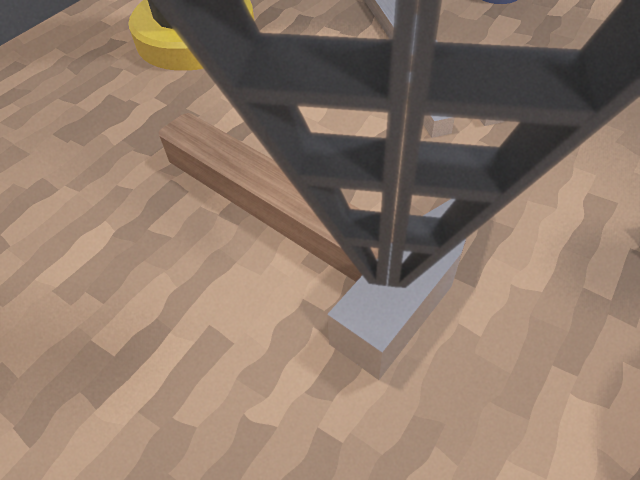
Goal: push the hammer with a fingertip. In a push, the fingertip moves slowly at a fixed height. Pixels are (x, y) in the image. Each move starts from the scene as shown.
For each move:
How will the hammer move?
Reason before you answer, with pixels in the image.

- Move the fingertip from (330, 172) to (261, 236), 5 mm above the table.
Center of mass: (396, 271)
Looking along the push, its line passes 68 mm right of the center of mass.
Pushing on the right turns it counterclockwise.
Answer: It slides, and turns counterclockwise by about 25° (seen from above).

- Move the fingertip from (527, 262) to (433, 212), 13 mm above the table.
Center of mass: (396, 271)
Looking along the push, its line passes 40 mm right of the center of mass.
Pushing on the right turns it counterclockwise.
Answer: It slides, and turns counterclockwise by about 25° (seen from above).

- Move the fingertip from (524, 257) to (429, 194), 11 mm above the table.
Center of mass: (396, 271)
Looking along the push, its line passes 49 mm right of the center of mass.
Pushing on the right turns it counterclockwise.
Answer: It slides, and turns counterclockwise by about 30° (seen from above).
